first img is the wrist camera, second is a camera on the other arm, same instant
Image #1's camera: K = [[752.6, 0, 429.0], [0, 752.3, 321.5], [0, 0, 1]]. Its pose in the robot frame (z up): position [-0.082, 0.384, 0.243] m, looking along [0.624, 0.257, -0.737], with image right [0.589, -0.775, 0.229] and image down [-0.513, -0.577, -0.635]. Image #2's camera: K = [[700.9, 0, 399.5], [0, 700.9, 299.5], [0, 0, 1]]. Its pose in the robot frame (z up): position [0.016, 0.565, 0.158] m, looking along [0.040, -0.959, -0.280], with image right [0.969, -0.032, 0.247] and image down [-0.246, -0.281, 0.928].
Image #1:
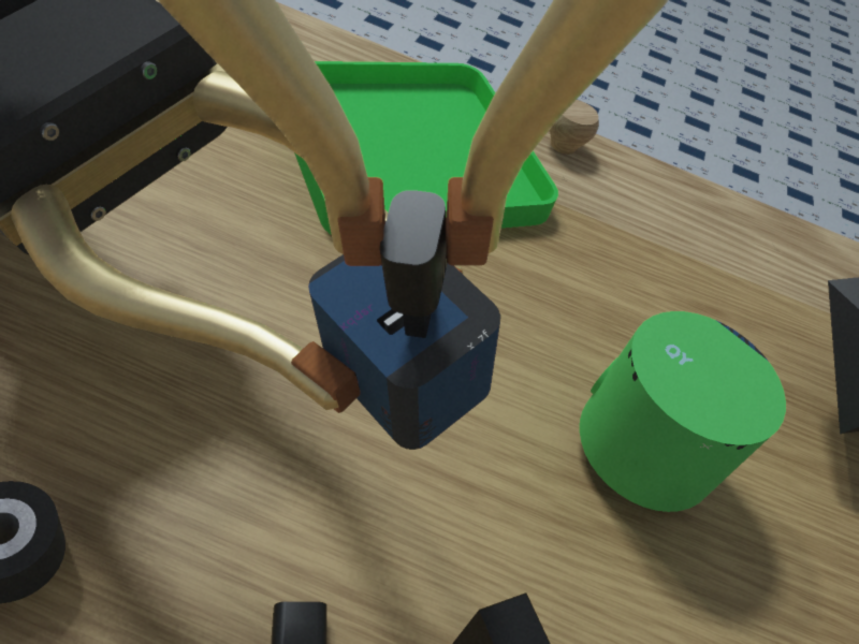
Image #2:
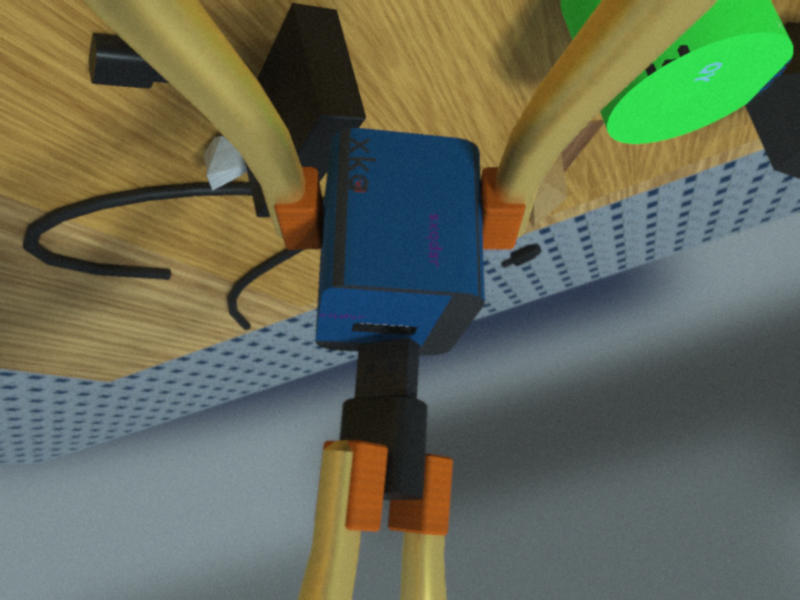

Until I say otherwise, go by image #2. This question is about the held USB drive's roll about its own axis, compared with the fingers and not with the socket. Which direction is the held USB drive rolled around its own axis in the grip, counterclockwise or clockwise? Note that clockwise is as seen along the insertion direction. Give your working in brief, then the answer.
Across its tip, its midline runs from (364, 347) to (415, 340)
Square in the fingers, that would run from (367, 348) to (411, 338)
So it's rolled about 11° clockwise
Answer: clockwise
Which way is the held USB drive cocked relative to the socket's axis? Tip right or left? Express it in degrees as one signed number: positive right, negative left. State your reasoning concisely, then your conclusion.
Tip at (389, 343)
10 mm back along its center line: (385, 392)
If it were straight, that would be at (388, 392)
The difference has a component of 2.4 px left
At about 5.1 px/mm, that's 2.4 / 5.1 = 0.5 mm
Its back end leans asin(0.5 / 10) = 3° that way, so its tip points right
Answer: 3
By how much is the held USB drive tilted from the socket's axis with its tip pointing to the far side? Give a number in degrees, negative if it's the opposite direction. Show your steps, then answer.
Tip at (389, 343)
10 mm back along its center line: (385, 392)
If it were straight, that would be at (388, 392)
The difference has a component of 0.1 px to the near side
At about 1.25 px/mm, that's 0.1 / 1.25 = 0.1 mm
Its back end leans asin(0.1 / 10) = 1° that way, so its tip points to the far side
Answer: 1
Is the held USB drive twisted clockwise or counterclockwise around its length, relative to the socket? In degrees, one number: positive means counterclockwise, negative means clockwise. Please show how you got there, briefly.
Across its tip, its midline runs from (364, 347) to (415, 340)
Matched to the socket, that would run from (359, 340) to (418, 346)
So it's rolled about 39° counterclockwise
Answer: 39
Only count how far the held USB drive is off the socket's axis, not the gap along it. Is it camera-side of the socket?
No.
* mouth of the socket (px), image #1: (406, 311)
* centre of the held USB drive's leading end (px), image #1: (420, 313)
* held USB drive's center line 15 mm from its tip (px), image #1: (417, 273)
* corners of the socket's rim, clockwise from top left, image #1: (375, 320), (420, 288), (436, 303), (390, 336)
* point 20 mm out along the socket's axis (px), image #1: (403, 255)
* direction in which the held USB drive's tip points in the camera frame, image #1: [0.04, 0.51, 0.86]
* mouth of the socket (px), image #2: (384, 329)
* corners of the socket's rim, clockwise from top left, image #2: (353, 322), (418, 326), (413, 335), (351, 331)
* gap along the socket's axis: 1.9 mm
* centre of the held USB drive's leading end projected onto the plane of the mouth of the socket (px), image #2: (389, 334)
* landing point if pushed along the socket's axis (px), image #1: (420, 318)
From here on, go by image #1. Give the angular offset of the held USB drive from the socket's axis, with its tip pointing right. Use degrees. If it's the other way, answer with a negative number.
2
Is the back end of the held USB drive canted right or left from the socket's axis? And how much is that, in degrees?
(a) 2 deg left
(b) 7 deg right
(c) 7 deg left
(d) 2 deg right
a
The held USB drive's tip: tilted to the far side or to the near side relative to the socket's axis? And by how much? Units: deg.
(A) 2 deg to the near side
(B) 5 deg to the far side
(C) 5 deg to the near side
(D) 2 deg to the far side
D
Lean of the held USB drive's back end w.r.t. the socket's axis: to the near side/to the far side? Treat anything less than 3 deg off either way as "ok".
ok
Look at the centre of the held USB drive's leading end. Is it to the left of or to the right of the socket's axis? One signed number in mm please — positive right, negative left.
3.1
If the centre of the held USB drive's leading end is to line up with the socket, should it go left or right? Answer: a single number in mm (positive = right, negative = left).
-3.1
